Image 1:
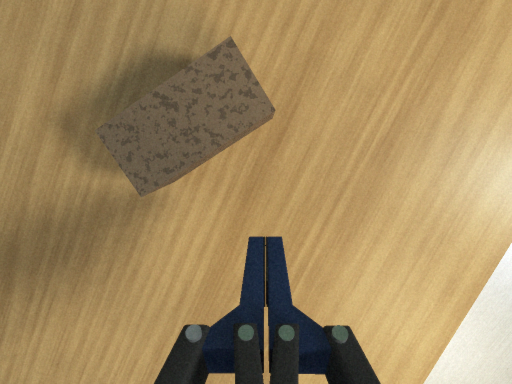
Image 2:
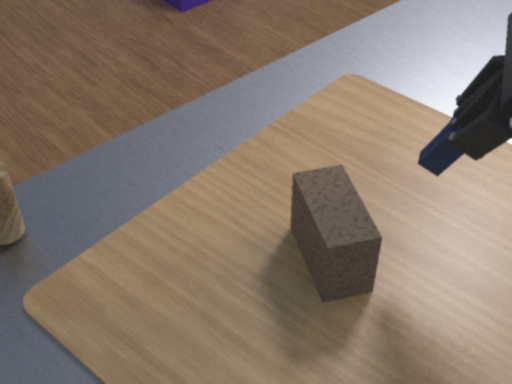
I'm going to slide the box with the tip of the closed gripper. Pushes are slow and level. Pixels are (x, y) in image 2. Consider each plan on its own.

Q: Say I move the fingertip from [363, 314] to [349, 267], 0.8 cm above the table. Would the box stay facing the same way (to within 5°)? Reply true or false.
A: false

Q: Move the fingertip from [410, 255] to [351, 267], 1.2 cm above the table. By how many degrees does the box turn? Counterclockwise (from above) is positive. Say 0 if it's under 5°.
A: -23

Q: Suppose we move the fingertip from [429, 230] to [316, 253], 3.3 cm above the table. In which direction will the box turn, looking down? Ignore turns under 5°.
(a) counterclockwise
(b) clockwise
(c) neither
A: b
